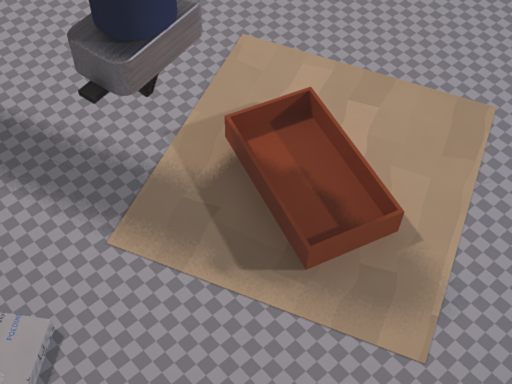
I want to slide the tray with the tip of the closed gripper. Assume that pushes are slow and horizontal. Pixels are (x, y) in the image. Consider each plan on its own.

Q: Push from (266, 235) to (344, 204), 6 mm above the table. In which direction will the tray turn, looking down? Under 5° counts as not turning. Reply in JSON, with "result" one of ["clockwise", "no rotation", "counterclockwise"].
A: {"result": "counterclockwise"}

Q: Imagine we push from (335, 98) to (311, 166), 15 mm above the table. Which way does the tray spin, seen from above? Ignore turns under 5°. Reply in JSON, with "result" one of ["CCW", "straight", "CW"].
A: {"result": "CCW"}

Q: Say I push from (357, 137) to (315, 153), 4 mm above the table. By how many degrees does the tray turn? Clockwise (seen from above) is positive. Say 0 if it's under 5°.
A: -17

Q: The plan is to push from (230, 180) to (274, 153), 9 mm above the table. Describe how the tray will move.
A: It slides, and turns clockwise by about 25° (seen from above).

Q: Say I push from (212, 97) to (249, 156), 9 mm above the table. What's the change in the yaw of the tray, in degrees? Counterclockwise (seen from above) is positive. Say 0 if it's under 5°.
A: 15

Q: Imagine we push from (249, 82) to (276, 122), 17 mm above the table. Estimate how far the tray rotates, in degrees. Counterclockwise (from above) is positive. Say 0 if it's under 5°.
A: 0

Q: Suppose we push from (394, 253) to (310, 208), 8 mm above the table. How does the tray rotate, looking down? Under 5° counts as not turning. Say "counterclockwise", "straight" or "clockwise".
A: clockwise

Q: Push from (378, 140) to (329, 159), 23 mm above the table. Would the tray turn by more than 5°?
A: No

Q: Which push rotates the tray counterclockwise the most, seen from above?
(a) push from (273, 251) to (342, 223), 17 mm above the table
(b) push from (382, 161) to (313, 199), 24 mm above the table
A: (a)
